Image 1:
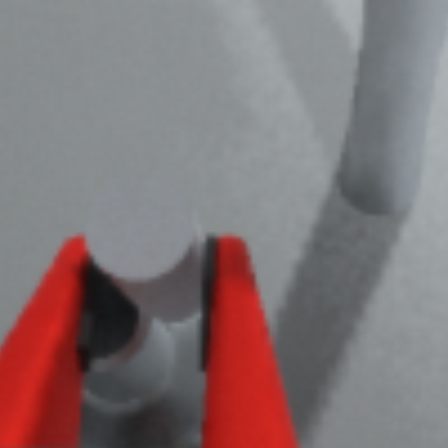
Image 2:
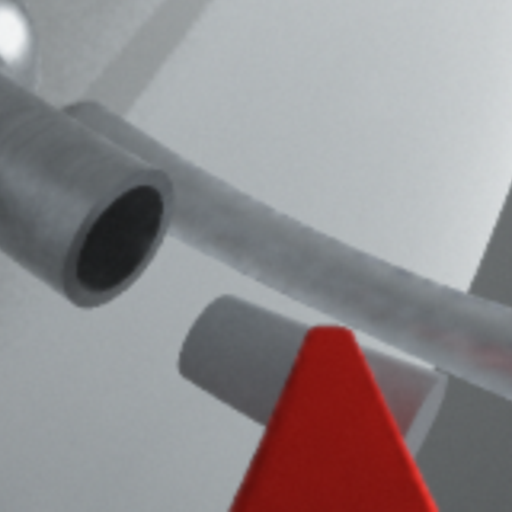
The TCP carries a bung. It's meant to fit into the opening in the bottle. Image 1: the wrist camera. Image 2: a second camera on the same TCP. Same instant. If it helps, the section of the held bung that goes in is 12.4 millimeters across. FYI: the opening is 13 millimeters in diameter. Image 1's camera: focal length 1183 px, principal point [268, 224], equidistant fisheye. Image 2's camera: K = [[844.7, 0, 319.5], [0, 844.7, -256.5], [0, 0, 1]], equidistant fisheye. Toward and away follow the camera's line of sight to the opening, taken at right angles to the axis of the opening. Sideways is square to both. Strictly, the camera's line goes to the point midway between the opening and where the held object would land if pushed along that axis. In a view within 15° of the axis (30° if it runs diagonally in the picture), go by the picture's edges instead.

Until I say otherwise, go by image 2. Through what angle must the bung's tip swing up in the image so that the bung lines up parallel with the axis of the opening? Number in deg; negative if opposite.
+2.3

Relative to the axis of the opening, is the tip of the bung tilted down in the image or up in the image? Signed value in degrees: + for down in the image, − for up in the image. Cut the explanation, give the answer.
+2.3

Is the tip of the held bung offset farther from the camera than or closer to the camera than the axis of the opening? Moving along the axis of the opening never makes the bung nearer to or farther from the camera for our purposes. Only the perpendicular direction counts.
Farther

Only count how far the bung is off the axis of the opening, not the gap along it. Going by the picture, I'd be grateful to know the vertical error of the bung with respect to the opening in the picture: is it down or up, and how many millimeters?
Down, 4 mm

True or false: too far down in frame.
True
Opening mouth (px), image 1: [94, 315]
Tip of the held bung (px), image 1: [173, 284]
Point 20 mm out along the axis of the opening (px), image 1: [67, 277]
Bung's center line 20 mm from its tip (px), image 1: [145, 237]
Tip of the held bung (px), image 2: [209, 336]
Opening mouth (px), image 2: [121, 240]
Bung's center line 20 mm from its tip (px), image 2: [380, 416]
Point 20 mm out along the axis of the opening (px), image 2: [294, 338]
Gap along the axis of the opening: 9 mm
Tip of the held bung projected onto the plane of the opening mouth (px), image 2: [143, 296]
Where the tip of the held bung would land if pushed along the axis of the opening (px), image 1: [179, 300]

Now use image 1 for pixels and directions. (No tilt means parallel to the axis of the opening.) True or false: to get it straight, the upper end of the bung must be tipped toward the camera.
True
